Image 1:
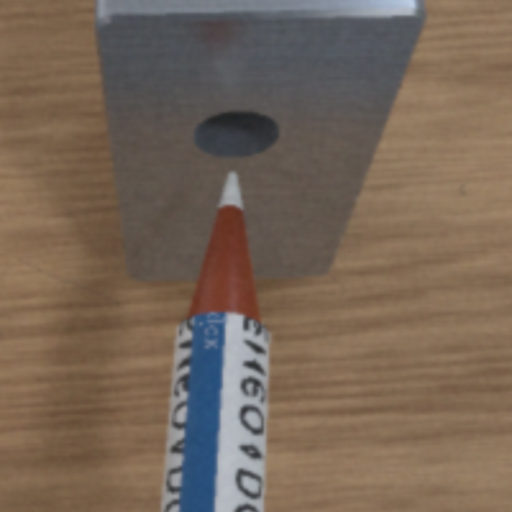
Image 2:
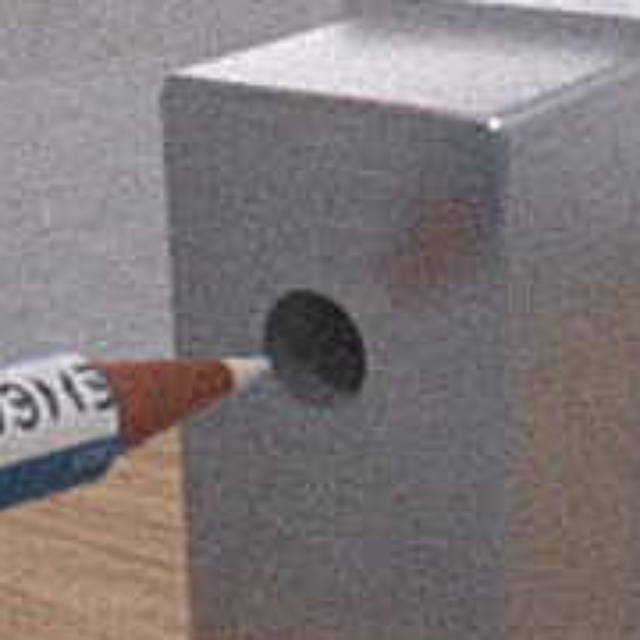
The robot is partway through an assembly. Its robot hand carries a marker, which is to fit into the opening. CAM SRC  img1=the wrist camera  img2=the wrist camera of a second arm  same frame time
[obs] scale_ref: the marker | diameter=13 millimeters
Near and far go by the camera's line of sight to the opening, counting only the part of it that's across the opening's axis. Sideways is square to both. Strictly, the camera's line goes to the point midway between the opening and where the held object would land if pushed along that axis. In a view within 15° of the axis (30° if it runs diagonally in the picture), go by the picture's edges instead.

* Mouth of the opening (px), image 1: (236,135)
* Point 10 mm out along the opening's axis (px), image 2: (258,380)
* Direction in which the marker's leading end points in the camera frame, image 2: [0.62, -0.14, 0.77]
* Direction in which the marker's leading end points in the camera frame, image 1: [0.08, -0.88, 0.47]
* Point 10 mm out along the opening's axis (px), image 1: (239,191)
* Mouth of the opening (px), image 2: (314,351)
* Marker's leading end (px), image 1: (232,175)
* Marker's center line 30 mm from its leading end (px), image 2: (48,424)
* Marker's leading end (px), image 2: (266,366)

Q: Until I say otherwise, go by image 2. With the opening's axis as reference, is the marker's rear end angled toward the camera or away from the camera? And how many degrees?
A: Away, 1°

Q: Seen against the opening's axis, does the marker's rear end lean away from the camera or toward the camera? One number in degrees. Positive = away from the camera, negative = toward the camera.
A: 1
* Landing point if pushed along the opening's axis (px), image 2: (306,344)

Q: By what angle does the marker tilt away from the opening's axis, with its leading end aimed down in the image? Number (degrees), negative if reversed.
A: 9

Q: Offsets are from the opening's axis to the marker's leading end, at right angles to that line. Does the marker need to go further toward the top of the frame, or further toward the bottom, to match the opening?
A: Further toward the bottom

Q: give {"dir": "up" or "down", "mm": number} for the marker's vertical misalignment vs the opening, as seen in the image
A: {"dir": "up", "mm": 1}
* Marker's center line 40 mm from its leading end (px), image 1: (217,419)
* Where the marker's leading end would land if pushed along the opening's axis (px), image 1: (230,133)
